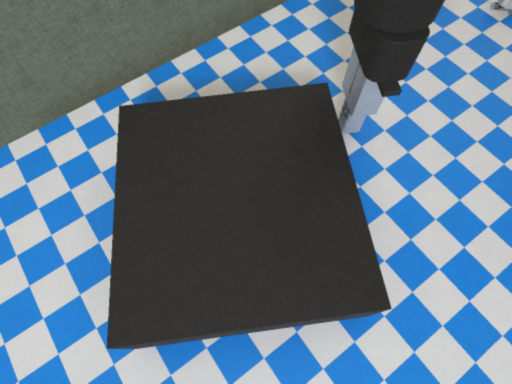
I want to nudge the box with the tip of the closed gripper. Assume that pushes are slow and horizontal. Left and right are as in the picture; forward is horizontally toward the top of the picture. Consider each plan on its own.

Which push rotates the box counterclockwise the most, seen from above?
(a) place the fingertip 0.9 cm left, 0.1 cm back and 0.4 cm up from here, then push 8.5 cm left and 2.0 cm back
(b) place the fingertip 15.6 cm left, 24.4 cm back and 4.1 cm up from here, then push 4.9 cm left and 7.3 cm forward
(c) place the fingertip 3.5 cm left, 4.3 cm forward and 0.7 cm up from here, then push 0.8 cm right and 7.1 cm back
(a)

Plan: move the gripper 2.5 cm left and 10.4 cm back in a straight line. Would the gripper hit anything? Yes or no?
Yes

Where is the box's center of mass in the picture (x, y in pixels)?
[238, 207]

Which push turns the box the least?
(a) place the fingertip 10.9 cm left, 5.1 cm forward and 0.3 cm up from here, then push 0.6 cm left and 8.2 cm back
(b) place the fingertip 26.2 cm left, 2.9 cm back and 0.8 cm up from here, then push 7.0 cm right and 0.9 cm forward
(a)

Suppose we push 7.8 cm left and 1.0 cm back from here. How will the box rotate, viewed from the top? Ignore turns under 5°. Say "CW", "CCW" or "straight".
CCW

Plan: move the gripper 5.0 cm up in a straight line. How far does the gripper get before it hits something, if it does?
All the way

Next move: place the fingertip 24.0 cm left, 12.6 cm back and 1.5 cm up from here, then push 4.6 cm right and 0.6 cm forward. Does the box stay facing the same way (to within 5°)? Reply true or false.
true

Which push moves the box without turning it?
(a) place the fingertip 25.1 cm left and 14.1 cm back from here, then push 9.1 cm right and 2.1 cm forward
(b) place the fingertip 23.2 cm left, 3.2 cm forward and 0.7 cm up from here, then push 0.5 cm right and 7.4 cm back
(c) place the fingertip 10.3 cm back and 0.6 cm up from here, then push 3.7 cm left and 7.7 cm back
(a)

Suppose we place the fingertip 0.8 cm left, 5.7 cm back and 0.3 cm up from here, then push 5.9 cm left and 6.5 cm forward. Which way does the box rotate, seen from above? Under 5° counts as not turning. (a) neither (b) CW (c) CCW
c

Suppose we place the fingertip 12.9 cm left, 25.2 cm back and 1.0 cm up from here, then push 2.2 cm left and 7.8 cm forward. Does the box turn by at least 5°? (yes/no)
yes

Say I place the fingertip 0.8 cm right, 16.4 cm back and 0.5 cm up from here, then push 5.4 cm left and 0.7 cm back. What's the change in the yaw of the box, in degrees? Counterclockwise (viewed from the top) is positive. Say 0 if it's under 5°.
-10

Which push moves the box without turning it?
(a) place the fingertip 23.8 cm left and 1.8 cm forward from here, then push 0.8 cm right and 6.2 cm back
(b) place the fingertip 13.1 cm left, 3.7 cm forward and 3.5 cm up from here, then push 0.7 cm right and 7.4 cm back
(b)

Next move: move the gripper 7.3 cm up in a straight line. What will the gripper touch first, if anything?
Nothing
